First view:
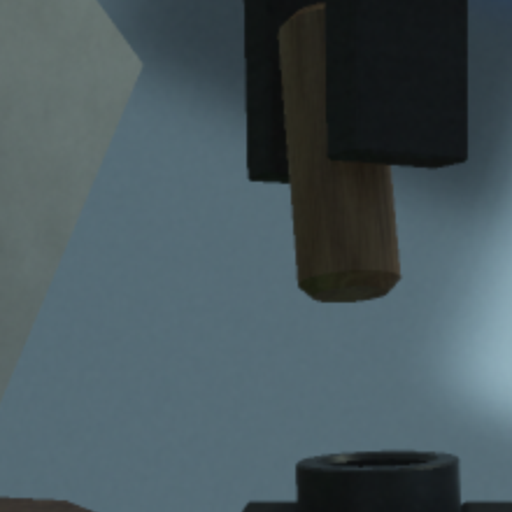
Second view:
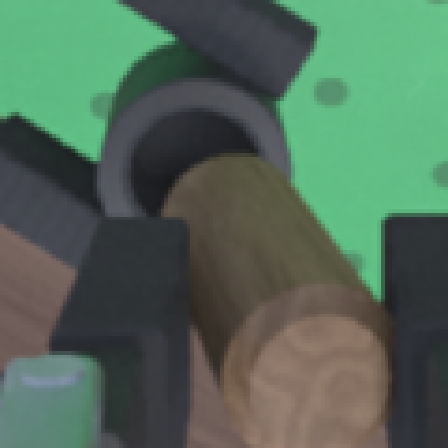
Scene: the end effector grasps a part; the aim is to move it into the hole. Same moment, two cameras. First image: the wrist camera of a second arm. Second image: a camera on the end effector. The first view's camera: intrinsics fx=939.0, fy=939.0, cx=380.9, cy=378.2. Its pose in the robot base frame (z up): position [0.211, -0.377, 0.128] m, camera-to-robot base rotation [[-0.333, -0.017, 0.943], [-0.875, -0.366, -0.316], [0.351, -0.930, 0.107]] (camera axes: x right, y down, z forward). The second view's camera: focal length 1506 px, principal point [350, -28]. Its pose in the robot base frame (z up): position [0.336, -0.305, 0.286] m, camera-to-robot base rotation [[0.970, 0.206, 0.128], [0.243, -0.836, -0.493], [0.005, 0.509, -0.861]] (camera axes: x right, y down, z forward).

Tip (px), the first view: [350, 294]
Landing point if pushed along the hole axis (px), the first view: [355, 458]
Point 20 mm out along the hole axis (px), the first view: [373, 328]
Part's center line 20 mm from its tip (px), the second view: [263, 281]
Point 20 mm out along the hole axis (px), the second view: [195, 220]
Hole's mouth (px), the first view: [377, 459]
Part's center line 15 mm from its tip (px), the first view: [342, 200]
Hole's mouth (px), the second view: [195, 174]
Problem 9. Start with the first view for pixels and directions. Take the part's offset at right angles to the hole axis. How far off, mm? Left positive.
3.4 mm
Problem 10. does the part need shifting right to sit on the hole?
yes
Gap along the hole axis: 25.4 mm
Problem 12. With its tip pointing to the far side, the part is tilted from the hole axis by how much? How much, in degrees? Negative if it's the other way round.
-8.1
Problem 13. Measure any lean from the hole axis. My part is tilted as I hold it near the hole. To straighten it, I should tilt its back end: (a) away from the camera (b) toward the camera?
b
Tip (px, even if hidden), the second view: [229, 218]
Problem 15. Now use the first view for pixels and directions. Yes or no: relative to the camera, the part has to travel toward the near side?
Yes
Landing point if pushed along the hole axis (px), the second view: [224, 161]
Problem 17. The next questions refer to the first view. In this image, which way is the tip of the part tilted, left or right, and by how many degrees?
Right, 3.0 degrees
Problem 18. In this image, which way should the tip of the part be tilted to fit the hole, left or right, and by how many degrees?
Left, 3.0 degrees
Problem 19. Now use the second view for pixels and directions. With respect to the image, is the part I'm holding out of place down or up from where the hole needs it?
up
